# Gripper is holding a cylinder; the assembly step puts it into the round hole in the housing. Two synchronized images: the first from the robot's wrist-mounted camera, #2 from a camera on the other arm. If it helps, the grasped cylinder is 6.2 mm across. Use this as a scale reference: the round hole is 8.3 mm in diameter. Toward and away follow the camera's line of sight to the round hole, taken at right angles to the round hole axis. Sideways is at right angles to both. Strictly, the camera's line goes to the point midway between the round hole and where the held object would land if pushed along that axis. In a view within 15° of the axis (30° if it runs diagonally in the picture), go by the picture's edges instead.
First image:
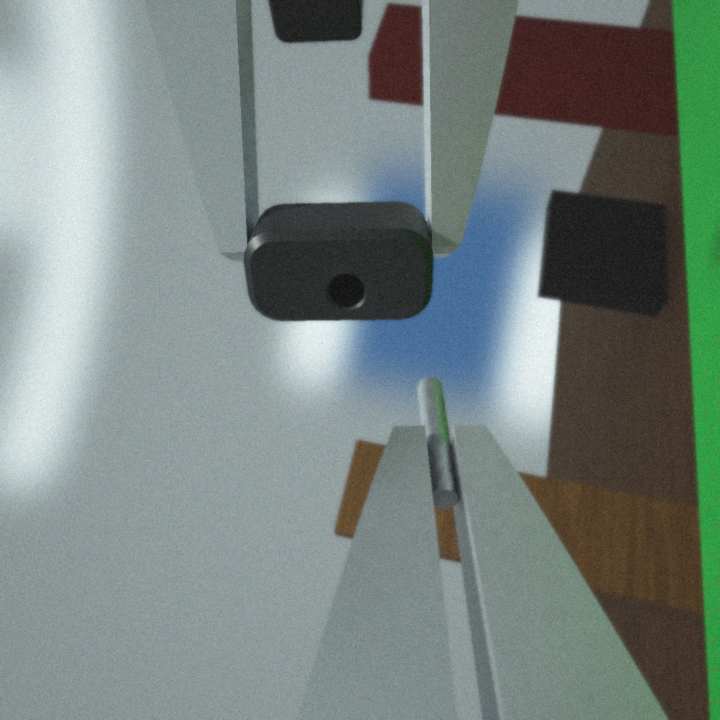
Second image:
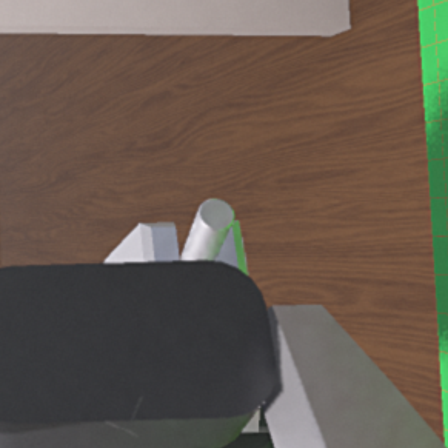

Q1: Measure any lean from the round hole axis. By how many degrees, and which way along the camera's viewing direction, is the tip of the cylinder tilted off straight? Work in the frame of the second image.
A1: 2° toward the camera
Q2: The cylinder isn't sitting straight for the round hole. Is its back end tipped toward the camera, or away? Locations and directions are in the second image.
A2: Away
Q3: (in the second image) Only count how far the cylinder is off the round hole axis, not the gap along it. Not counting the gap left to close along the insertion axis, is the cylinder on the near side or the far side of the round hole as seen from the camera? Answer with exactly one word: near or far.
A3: far
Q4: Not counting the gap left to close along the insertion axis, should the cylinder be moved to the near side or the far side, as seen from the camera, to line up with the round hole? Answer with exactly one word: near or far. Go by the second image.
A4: near
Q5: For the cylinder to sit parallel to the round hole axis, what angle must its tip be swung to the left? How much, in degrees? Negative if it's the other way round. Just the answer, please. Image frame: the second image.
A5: 1
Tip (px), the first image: [429, 386]
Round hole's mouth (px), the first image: [346, 292]
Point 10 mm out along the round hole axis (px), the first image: [344, 313]
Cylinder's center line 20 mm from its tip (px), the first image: [436, 440]
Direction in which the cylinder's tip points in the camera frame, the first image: [0.02, -0.57, 0.82]
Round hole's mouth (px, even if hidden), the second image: [113, 362]
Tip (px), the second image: [216, 214]
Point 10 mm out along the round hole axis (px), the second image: [108, 381]
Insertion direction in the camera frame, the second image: [-0.04, -0.49, -0.87]
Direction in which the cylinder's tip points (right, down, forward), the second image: [-0.04, -0.46, -0.89]
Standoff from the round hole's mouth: 0.9 mm
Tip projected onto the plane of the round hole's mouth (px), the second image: [217, 211]
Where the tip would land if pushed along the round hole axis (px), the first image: [429, 384]
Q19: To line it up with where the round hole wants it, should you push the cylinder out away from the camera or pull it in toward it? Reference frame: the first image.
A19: Pull in
